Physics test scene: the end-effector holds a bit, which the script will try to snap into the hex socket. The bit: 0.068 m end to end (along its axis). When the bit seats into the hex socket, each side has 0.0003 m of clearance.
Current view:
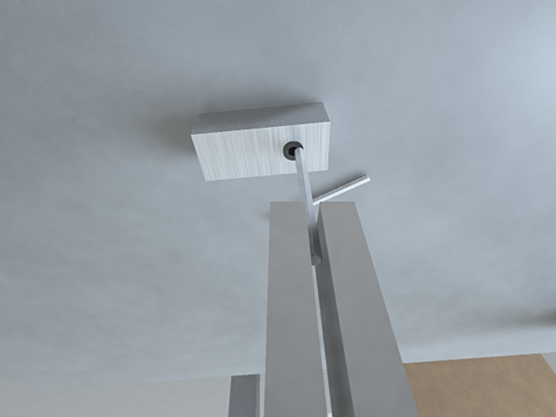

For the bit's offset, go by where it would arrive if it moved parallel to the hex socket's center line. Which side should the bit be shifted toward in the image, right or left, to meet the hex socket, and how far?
Left, 2.7 mm
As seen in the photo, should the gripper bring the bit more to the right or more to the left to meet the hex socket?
It should bring it more to the left.
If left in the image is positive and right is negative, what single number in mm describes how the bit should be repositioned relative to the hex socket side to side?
+2.7 mm
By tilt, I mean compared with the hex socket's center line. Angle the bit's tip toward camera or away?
toward
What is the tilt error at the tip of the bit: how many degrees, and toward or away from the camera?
8° away from the camera
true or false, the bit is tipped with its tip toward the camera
false
